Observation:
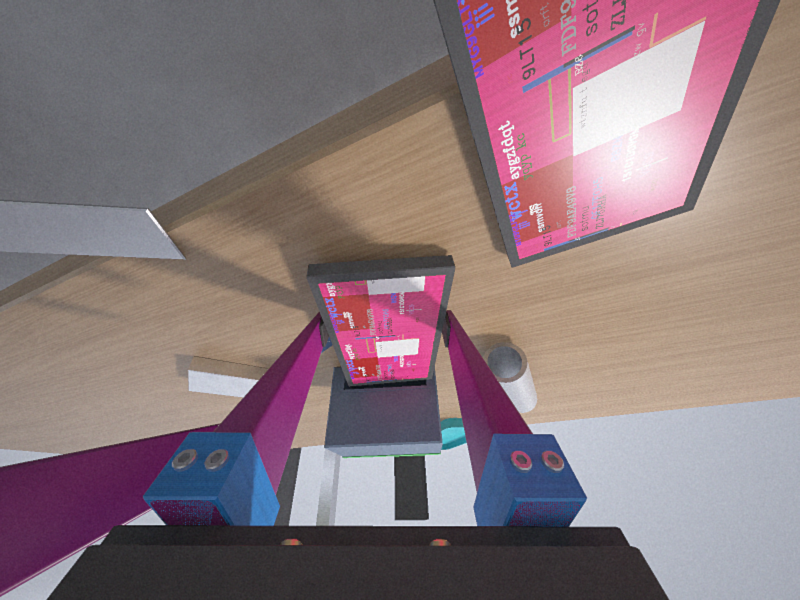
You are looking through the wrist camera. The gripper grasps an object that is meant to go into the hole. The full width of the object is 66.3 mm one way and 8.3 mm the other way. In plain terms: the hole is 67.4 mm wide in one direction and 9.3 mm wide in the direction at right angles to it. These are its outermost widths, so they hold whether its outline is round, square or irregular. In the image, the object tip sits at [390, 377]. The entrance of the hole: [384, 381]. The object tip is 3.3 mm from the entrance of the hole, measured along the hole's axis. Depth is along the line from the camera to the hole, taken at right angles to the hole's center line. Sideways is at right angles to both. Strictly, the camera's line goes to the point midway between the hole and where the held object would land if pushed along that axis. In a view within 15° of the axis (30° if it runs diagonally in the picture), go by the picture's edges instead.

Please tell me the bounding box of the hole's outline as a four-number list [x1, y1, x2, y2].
[343, 374, 426, 389]
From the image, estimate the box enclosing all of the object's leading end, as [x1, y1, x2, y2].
[349, 370, 431, 385]
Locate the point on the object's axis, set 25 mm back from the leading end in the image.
[389, 364]
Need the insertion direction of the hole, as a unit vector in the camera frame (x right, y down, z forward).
[0.09, 0.58, 0.81]
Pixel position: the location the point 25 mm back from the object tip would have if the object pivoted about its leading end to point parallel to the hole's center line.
[386, 366]
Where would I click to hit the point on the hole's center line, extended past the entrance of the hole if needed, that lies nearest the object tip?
[384, 380]
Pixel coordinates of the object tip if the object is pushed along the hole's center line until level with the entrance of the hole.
[390, 379]
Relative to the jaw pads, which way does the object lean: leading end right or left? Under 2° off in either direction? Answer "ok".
ok
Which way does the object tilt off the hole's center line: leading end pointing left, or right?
left
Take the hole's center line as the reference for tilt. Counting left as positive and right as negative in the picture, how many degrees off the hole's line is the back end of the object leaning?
-6°
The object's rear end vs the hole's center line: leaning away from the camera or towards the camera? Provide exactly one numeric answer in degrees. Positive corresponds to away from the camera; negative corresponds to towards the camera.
1
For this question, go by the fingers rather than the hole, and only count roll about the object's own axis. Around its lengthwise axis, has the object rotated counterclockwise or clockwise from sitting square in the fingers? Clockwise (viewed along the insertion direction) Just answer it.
counterclockwise
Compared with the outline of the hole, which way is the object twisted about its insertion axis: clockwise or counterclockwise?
It's twisted counterclockwise.
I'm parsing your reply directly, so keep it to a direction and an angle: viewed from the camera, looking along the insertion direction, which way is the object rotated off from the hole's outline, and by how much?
counterclockwise 4°
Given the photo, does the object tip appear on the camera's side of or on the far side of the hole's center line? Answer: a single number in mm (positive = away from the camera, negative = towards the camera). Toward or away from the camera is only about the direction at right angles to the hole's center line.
0.1
